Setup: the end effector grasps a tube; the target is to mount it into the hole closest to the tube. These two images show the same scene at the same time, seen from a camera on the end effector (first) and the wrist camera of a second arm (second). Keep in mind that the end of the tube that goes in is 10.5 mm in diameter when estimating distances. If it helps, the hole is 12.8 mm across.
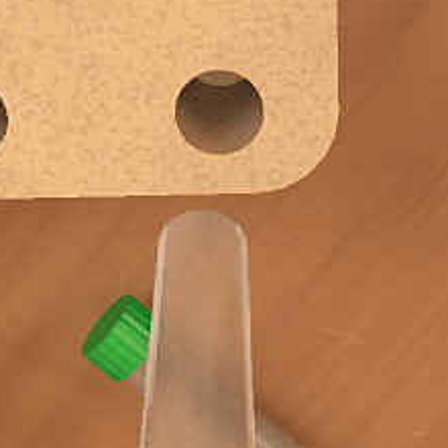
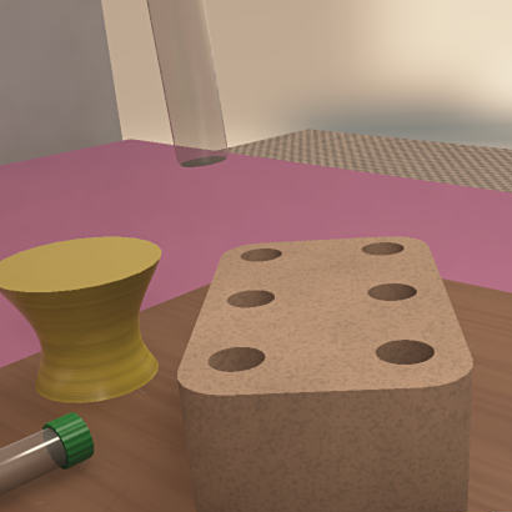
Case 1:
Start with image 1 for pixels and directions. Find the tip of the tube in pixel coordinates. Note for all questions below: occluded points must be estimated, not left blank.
(202, 246)

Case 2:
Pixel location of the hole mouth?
(219, 112)

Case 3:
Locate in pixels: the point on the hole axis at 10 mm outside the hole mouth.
(218, 134)

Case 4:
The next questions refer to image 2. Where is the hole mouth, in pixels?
(236, 359)

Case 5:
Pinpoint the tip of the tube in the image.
(203, 161)

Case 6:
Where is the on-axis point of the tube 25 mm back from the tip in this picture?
(180, 27)

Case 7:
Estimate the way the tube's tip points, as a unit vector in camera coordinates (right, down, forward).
[0.13, 0.90, 0.42]

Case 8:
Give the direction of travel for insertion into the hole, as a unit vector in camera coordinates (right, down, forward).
[0.07, 0.90, 0.43]

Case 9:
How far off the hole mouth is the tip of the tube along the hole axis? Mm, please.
43.2 mm

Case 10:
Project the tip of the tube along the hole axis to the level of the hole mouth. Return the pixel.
(225, 355)

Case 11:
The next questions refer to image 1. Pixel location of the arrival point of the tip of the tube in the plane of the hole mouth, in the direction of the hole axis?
(206, 130)

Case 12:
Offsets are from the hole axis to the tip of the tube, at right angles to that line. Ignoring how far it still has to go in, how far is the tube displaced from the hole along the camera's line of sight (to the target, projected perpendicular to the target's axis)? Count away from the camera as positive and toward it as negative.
+2.8 mm

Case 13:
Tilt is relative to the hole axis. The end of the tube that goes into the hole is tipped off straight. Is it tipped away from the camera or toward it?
toward

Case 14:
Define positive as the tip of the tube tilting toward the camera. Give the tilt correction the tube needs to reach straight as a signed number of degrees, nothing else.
-4

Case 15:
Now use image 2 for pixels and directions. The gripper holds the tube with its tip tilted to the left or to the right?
The tip is tilted to the right.

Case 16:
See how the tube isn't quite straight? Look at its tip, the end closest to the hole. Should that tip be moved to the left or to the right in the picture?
Left

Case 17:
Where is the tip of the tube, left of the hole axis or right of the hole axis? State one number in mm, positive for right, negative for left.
-2.4
